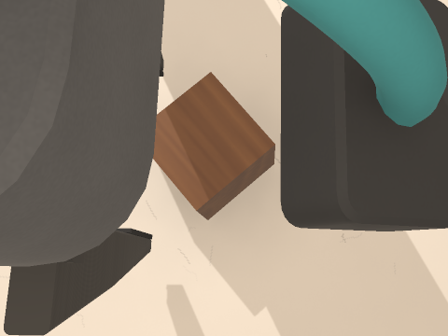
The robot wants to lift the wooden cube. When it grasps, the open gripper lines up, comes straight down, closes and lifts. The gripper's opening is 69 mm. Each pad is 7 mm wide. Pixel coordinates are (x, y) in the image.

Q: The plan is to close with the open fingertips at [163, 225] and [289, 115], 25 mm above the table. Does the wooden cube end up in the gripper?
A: Yes
